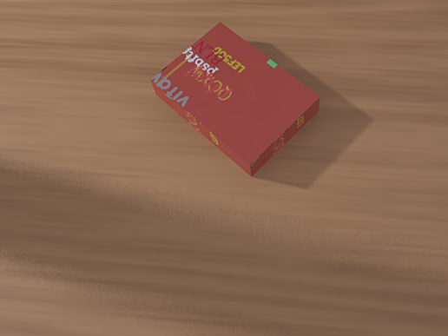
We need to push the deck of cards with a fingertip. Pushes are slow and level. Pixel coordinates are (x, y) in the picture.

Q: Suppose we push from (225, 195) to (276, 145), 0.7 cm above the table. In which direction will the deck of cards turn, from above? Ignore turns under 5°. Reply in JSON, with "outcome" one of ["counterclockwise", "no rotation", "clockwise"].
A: {"outcome": "counterclockwise"}
